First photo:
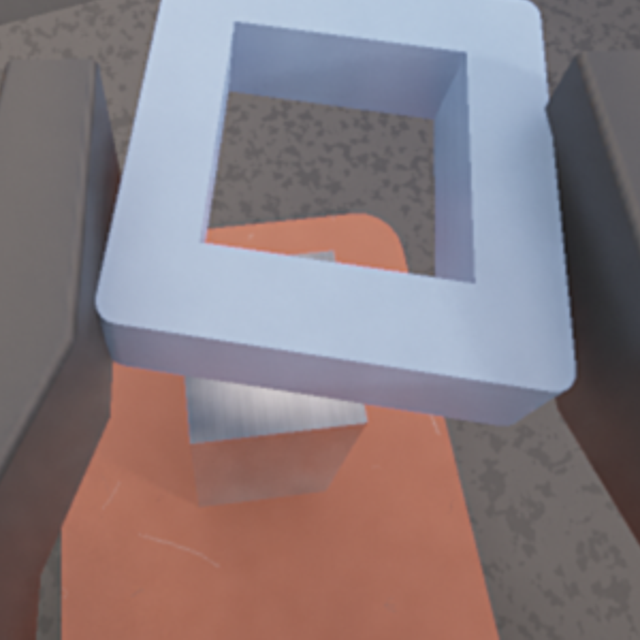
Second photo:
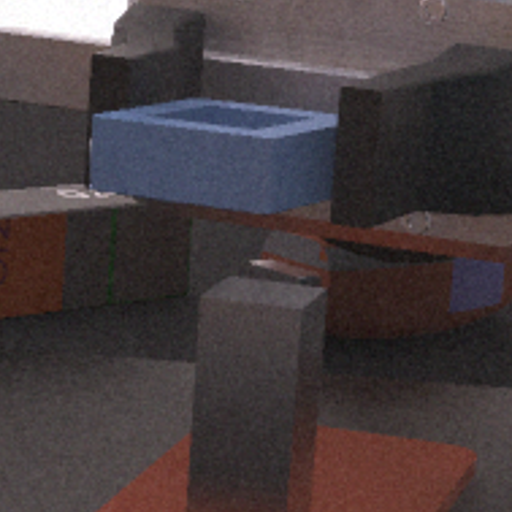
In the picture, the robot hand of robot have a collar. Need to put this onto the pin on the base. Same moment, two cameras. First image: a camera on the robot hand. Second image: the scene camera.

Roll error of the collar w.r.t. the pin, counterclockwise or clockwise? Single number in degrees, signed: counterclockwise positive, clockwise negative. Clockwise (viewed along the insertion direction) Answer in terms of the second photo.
-14.3
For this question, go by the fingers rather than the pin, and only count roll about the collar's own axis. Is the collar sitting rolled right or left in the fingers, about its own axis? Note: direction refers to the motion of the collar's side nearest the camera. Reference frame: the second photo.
Left
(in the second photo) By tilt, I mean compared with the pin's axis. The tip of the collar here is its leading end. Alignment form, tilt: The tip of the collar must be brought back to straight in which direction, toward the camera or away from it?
The tip must be brought back 1.7° away from the camera.
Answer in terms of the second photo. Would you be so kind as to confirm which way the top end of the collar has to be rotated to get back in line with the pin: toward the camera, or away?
Toward
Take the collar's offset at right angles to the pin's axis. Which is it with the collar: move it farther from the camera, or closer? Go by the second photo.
Move it farther from the camera, 5.0 mm.
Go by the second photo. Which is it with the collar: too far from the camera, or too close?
Too close to the camera, 5.0 mm.
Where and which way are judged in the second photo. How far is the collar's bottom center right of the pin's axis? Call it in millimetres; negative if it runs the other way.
-6.8
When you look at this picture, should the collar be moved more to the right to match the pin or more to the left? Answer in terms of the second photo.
right
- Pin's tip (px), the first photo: (266, 341)
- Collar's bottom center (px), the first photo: (323, 201)
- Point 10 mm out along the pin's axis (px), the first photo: (271, 308)
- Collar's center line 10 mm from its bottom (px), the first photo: (340, 150)
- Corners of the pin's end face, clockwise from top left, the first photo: (175, 267), (333, 250), (367, 422), (189, 443)
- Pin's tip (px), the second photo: (264, 292)
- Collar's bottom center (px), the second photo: (229, 190)
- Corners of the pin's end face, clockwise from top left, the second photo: (200, 295), (229, 275), (327, 288), (302, 309)
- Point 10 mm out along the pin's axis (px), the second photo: (269, 231)
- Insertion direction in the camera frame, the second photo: [-0.08, 0.97, 0.24]
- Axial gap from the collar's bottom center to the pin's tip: 17.1 mm
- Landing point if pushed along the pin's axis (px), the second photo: (221, 296)
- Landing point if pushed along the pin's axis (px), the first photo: (308, 270)
